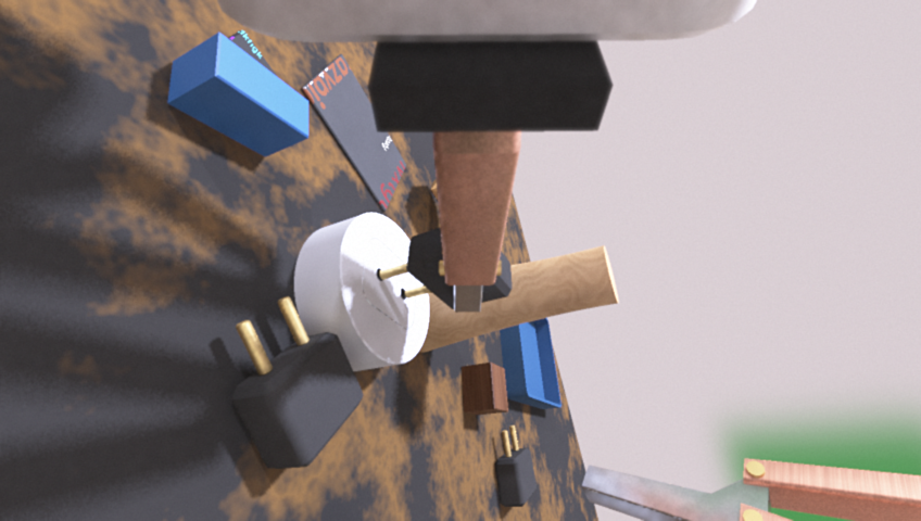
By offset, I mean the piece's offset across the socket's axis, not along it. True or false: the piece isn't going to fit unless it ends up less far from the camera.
False
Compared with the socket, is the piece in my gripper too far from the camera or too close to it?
It's too close to the camera.
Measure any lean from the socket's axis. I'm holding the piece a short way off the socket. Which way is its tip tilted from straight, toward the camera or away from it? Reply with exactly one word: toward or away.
away
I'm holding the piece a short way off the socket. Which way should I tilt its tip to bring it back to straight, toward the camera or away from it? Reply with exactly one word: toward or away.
toward
